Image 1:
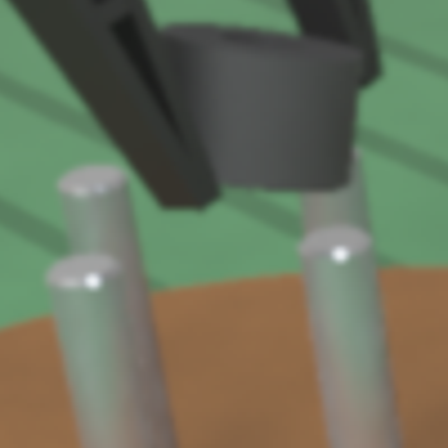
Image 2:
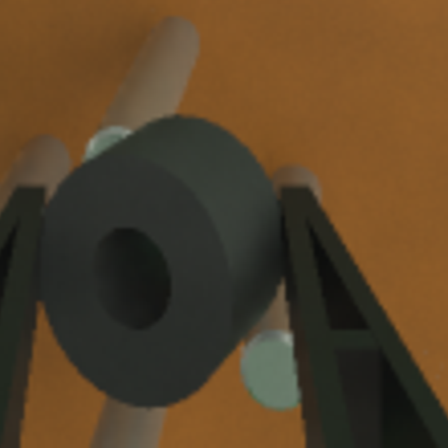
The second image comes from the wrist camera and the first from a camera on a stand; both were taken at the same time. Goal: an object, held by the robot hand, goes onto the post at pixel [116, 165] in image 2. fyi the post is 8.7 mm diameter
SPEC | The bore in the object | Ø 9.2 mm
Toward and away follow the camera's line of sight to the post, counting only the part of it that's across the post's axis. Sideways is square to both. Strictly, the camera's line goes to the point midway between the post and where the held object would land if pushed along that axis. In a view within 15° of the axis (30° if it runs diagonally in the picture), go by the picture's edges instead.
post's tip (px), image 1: (334, 238)
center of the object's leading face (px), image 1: (249, 172)
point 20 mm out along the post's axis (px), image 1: (310, 80)
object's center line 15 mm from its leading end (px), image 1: (261, 42)
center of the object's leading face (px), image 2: (192, 224)
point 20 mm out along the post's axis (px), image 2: (81, 240)
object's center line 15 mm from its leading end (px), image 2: (131, 277)
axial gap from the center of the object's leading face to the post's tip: 12.5 mm
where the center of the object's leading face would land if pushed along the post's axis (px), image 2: (205, 178)
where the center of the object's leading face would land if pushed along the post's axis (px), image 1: (266, 272)

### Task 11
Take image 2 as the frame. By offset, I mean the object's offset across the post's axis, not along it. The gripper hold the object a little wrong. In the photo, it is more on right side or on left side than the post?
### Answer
Right side

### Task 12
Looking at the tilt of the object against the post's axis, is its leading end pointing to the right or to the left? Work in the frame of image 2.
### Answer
right

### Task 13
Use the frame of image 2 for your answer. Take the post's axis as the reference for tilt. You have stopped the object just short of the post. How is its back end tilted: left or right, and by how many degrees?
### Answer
Left, 17°

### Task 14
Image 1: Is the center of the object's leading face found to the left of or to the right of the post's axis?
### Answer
left
